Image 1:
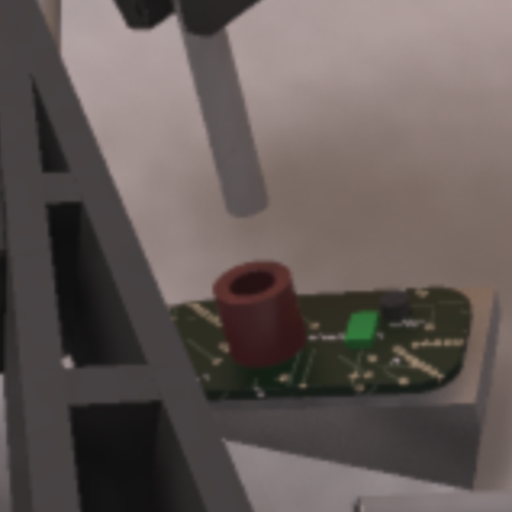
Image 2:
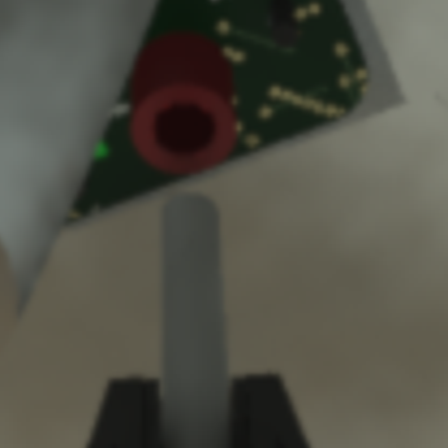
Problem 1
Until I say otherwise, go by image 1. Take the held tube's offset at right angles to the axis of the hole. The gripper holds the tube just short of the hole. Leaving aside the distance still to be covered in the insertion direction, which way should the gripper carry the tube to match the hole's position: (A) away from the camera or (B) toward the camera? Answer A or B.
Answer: B

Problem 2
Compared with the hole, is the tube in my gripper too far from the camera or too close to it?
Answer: It's too far from the camera.

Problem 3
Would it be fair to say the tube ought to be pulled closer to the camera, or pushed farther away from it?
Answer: pulled

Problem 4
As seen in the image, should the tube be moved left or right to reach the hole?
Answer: Left

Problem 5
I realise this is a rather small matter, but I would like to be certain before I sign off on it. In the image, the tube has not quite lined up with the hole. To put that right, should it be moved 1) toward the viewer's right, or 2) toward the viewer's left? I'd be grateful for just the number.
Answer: 2

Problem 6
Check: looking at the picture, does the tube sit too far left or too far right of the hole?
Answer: Too far right
